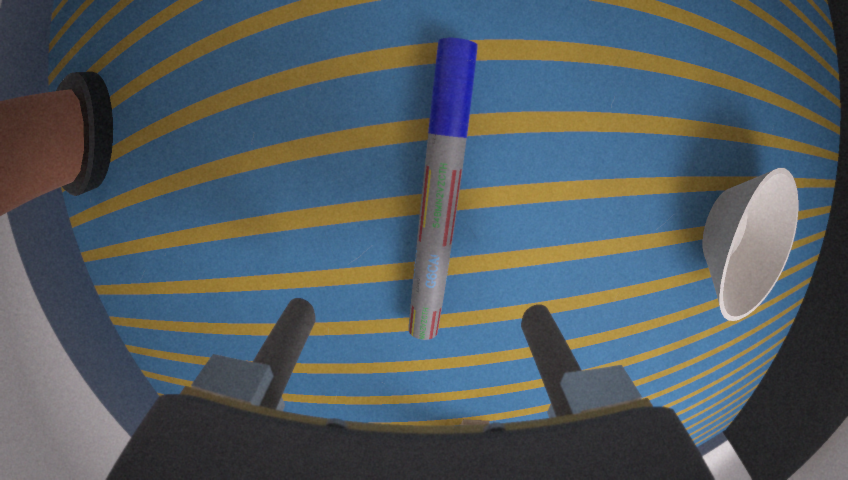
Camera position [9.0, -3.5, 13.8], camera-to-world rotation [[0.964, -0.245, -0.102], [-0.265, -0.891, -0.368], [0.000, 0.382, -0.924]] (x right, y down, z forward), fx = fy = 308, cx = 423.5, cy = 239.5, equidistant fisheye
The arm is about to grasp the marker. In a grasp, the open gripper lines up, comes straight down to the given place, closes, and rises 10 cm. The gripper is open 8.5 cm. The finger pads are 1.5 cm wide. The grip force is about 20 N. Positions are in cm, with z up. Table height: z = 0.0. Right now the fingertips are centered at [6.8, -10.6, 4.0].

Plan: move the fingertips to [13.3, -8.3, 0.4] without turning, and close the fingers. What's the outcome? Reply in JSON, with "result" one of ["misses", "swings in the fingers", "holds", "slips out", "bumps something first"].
{"result": "bumps something first"}

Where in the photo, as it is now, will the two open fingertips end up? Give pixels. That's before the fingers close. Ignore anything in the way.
[450, 195] and [612, 205]
